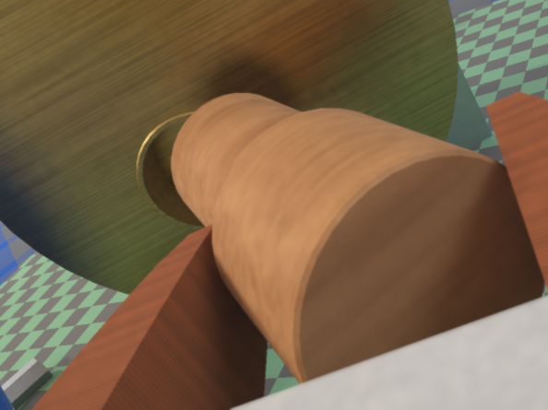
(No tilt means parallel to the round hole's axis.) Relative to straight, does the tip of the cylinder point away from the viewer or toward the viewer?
away
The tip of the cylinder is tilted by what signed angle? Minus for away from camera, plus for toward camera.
-14°
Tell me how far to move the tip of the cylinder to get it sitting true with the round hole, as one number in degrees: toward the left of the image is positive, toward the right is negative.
-19°
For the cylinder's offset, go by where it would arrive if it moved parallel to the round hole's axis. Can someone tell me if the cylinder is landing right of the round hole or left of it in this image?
It's landing right of it.
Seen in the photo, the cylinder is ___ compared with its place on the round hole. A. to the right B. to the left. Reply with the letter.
A
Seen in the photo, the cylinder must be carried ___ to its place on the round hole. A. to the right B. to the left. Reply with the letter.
B
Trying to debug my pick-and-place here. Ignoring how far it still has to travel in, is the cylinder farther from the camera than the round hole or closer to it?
Closer
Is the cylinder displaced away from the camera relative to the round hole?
No
